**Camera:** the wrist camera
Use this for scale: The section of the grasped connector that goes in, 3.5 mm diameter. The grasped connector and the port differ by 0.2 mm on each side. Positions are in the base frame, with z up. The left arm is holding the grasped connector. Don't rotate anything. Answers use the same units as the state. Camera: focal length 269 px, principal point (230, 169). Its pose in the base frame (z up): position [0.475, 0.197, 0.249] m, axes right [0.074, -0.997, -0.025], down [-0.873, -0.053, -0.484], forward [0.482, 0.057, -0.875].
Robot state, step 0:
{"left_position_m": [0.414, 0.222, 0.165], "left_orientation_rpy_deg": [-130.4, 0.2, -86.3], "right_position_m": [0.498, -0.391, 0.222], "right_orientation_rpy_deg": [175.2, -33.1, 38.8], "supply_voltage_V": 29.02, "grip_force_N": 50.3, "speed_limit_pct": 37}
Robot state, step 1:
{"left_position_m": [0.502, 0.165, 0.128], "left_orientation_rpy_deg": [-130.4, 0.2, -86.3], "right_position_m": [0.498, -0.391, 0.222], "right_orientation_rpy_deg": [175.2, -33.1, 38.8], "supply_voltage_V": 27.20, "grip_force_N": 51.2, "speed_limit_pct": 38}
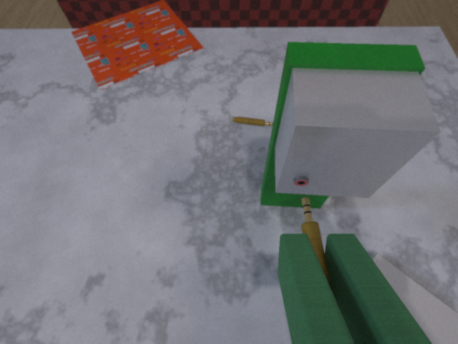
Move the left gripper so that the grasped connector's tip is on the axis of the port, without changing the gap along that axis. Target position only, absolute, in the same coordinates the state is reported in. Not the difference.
[0.502, 0.165, 0.123]
